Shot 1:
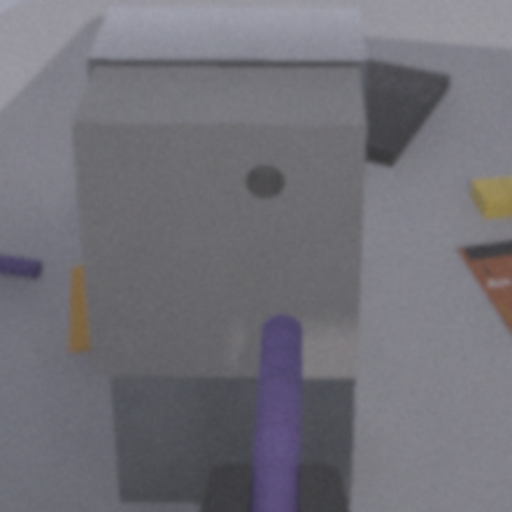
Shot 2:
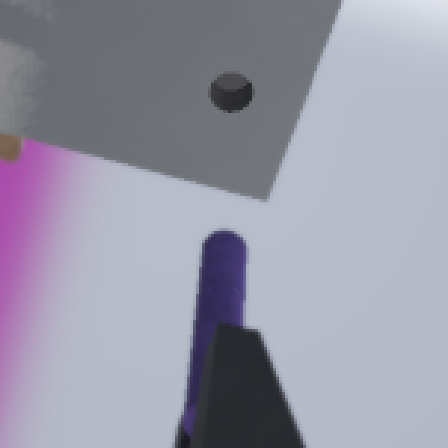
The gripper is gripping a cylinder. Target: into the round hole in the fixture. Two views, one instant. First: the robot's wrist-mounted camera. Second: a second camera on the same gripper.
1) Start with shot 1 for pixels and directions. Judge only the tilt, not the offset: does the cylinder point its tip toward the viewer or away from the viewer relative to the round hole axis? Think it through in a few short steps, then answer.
If it were straight, the cylinder would be seen about 40° from end-on
It's seen about 43° from end-on
Its rear end leans 43 - 40 = 3° away from the viewer, so its tip points toward the viewer
Answer: Toward

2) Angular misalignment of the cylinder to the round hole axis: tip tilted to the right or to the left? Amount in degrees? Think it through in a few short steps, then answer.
Tip at (282, 330)
20 mm back along its center line: (277, 450)
If it were straight, that would be at (280, 444)
The difference has a component of 3.4 px to the left
At about 8.4 px/mm, that's 3.4 / 8.4 = 0.4 mm
Its rear end leans asin(0.4 / 20) = 1° that way, so its tip points to the right
Answer: 1° right

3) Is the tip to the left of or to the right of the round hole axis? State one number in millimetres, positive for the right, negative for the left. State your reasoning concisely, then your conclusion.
Tip at (282, 330), round hole at (265, 181)
Gap along the axis ≈ 37.7 mm
Pushed straight in, it lands at (284, 182)
Its miss has a component of 19.4 px to the right
Scale that way ≈ 5.83 px/mm
Offset = 19.4 / 5.83 = 3.3 mm
Answer: 3.3

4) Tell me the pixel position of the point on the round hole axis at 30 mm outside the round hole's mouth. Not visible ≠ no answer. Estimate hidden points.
(259, 293)

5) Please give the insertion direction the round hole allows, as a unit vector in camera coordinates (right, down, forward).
[0.02, -0.36, 0.93]

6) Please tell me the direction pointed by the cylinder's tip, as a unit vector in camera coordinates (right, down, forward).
[0.04, -0.41, 0.91]

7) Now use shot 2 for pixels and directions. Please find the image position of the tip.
(224, 249)

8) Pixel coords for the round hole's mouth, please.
(231, 92)

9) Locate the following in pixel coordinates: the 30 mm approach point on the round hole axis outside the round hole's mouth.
(233, 195)

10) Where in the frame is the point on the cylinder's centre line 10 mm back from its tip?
(221, 296)

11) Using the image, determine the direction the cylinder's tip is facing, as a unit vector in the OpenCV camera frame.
[0.07, -0.43, 0.90]

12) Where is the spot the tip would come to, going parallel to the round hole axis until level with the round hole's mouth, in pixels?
(224, 110)
